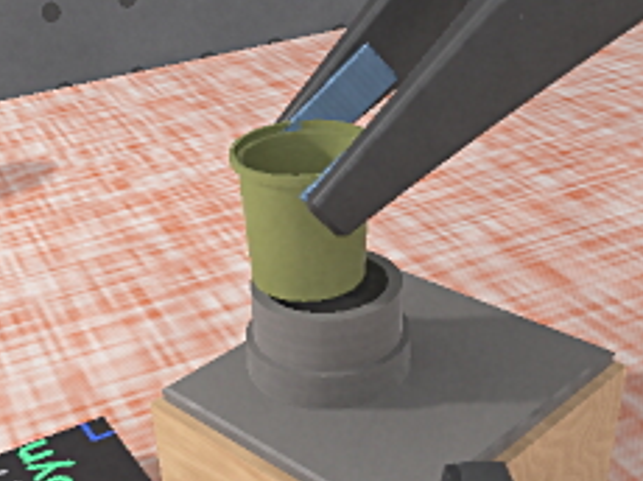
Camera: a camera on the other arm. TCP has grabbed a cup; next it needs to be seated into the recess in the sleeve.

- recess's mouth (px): (325, 280)
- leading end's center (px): (308, 272)
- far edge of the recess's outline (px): (324, 251)
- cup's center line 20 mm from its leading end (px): (304, 191)
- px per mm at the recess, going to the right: 4.4
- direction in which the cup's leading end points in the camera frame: [0.08, 0.82, 0.57]
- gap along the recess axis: 1.1 mm
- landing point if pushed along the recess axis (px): (308, 276)
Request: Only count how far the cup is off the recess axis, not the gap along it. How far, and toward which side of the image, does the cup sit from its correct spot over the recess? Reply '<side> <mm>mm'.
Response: left 3.9mm
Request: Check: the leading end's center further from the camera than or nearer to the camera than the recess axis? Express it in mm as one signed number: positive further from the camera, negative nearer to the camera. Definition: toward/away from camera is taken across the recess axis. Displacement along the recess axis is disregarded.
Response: 2.2
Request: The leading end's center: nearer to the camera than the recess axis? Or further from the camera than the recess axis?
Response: further
